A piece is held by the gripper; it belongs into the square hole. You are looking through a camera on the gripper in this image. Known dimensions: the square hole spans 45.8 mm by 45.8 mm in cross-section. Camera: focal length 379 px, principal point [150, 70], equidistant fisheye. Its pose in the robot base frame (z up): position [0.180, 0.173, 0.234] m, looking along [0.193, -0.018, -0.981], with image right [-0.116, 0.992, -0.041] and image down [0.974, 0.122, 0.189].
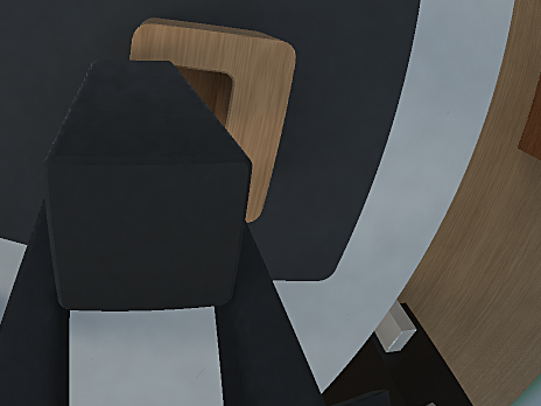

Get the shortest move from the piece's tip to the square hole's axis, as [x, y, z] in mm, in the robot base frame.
[4.9, 27.0, 0.0]
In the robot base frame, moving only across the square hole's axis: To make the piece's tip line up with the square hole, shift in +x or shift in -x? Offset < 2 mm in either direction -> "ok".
+x
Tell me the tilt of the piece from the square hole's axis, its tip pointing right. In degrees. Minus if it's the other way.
-6.4
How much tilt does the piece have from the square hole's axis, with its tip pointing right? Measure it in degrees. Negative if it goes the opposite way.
-6.4
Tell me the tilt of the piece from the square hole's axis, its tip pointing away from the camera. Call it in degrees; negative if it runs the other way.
1.1
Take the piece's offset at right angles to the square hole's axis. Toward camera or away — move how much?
6.4 mm away from the camera.
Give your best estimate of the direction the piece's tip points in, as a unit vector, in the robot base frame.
[0.03, -0.11, -0.99]
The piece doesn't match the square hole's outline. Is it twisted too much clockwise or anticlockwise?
anticlockwise
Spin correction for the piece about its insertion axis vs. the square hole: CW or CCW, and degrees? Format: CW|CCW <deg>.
CW 5.5
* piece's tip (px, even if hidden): [132, 100]
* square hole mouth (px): [184, 112]
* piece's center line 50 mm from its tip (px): [135, 134]
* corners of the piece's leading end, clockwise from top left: [93, 62], [171, 62], [168, 135], [94, 136]
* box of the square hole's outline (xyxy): [135, 63, 234, 157]
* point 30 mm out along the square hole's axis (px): [187, 132]
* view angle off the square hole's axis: 17.5°
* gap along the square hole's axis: 6.2 mm
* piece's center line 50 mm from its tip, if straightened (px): [120, 136]
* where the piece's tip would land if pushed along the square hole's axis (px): [133, 97]
